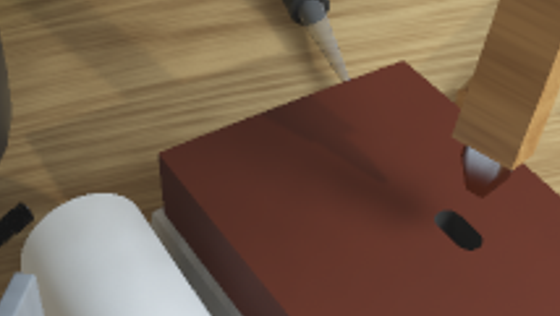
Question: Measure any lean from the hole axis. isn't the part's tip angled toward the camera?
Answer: yes

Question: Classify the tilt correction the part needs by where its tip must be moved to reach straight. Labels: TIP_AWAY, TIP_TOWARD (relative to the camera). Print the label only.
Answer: TIP_AWAY

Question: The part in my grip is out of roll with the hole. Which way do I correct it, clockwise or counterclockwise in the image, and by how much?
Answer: Clockwise, by 18°.

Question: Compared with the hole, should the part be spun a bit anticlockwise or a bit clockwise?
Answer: clockwise

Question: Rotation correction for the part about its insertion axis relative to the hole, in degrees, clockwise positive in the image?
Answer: +18

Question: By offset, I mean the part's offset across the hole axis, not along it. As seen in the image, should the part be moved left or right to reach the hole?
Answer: Left

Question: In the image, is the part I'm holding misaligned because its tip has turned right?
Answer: No

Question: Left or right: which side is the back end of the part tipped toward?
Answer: Right
